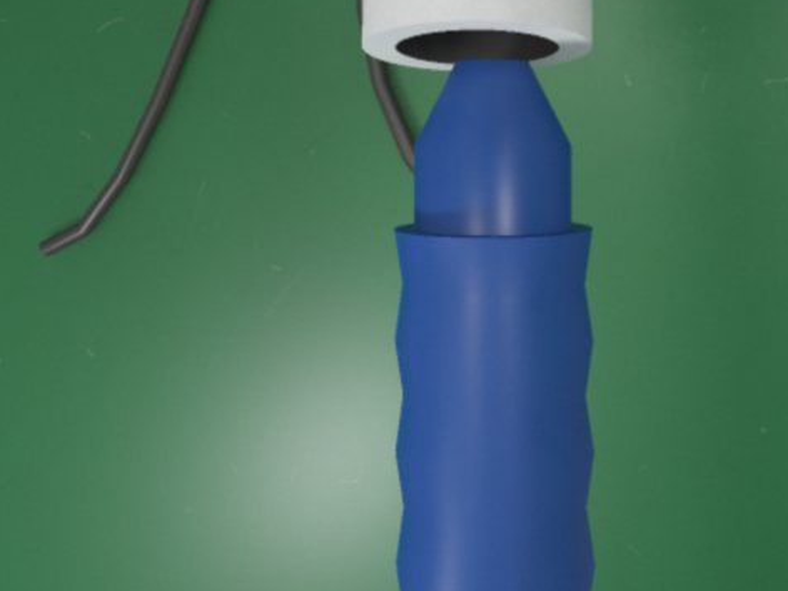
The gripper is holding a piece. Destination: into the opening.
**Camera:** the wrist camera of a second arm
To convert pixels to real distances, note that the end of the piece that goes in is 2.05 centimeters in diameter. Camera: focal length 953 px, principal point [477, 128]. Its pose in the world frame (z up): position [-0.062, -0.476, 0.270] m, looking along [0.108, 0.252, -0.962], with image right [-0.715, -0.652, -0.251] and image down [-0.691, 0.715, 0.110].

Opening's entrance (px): [477, 48]
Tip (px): [492, 62]
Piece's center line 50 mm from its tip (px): [494, 446]
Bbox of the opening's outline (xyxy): [395, 29, 559, 65]
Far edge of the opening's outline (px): [477, 65]
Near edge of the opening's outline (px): [476, 29]
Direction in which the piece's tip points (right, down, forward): [-0.01, -1.00, 0.01]
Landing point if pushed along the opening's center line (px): [492, 47]
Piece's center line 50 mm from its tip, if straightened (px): [492, 460]

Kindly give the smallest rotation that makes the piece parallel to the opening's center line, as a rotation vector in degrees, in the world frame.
[5, 5, 1]

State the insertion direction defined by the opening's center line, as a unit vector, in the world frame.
[0.70, -0.67, -0.24]

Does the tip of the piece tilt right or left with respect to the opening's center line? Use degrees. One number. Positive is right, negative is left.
-0.4

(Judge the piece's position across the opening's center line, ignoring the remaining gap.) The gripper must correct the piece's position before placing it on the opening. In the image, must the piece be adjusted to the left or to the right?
To the left

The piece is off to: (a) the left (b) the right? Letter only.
b

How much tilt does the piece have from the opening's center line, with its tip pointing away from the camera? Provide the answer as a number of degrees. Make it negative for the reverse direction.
-7.4

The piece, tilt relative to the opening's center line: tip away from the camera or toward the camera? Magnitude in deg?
Toward, 7.4°
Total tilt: 7.4°
